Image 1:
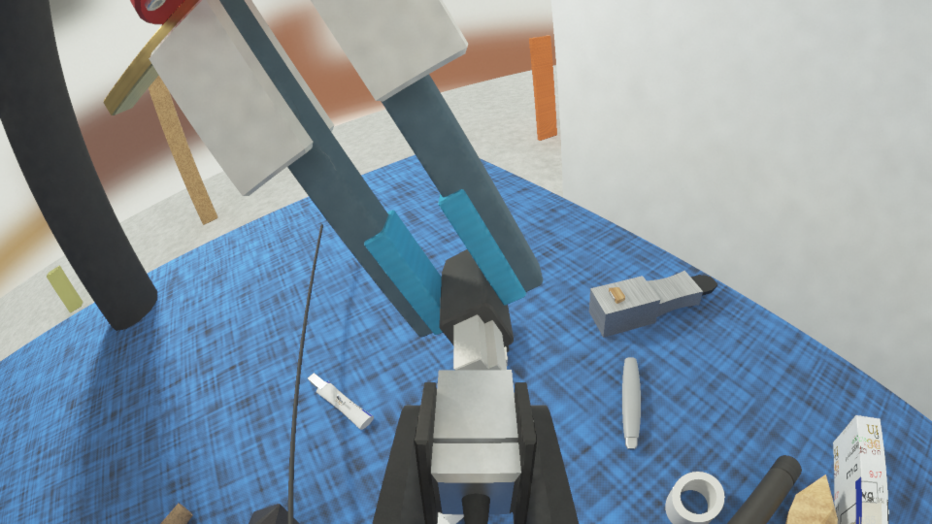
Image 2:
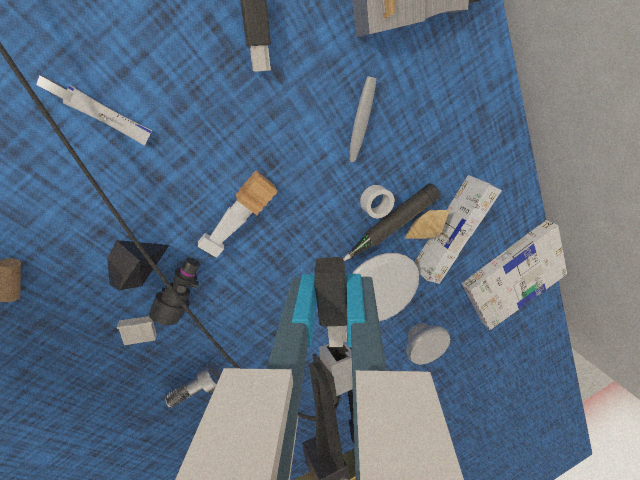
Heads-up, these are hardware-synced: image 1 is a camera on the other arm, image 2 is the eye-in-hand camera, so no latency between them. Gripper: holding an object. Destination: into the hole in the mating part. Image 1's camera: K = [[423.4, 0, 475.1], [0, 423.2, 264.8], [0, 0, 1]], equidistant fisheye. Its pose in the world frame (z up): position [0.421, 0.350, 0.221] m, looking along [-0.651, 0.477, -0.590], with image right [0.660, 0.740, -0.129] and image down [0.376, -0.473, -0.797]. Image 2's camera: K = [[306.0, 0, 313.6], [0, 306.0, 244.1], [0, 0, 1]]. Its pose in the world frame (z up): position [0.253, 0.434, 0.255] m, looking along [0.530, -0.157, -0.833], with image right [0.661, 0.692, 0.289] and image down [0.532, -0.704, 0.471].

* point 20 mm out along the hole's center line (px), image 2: (335, 321)
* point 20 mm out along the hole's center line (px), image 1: (474, 331)
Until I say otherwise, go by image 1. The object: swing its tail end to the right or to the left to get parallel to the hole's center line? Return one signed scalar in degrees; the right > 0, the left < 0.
+2
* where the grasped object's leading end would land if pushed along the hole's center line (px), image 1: (480, 401)
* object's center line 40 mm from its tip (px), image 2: (330, 274)
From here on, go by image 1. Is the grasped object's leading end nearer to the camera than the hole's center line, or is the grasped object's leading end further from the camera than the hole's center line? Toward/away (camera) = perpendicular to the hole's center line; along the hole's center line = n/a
further
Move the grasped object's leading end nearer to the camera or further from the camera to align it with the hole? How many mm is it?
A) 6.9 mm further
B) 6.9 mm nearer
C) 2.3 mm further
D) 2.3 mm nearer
D
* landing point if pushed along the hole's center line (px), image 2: (336, 347)
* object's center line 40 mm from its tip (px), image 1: (473, 278)
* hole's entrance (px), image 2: (337, 351)
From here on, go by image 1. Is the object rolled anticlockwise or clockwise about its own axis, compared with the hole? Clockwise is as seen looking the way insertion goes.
clockwise
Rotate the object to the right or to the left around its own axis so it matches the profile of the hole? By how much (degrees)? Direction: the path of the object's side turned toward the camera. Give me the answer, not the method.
right, 29 deg
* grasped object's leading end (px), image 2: (336, 338)
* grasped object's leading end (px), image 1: (480, 379)
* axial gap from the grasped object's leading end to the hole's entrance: 6.3 mm
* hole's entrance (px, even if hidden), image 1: (475, 394)
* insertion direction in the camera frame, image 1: [0.01, 0.53, -0.85]
